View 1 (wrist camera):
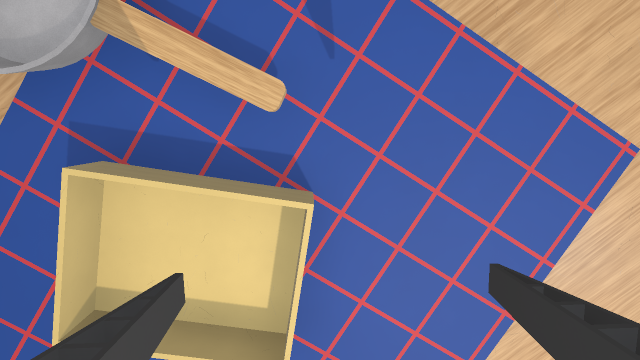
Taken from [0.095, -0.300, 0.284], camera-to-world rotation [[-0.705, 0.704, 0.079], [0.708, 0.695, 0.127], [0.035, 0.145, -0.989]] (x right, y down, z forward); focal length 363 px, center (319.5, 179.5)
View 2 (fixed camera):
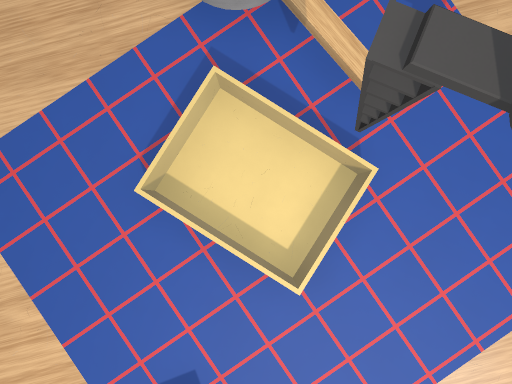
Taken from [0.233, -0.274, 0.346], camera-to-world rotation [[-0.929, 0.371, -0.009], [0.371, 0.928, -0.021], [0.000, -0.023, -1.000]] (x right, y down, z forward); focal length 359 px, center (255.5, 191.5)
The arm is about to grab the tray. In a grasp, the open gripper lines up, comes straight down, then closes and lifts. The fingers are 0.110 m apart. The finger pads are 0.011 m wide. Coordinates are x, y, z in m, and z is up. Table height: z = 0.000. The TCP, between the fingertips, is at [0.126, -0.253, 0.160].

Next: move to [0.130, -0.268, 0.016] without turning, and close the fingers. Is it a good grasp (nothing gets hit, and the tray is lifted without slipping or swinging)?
No

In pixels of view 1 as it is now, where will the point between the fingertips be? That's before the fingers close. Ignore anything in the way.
[304, 191]

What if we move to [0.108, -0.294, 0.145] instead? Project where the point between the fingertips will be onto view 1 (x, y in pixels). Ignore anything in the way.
[292, 162]

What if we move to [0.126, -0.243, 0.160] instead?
[357, 299]
